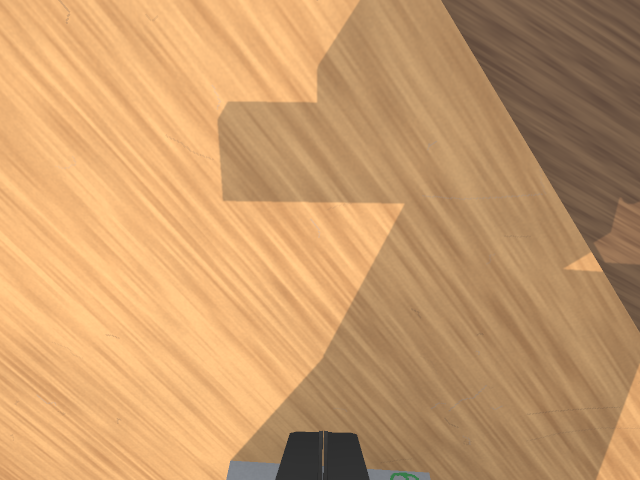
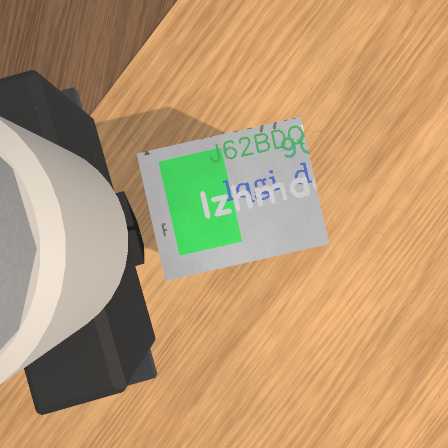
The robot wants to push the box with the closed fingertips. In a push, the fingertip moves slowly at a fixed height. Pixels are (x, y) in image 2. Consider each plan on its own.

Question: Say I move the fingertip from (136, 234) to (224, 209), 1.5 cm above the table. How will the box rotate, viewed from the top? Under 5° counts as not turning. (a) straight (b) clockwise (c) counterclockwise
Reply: a

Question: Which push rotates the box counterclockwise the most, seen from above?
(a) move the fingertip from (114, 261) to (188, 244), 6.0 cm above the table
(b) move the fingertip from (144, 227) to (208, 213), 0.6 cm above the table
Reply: (a)
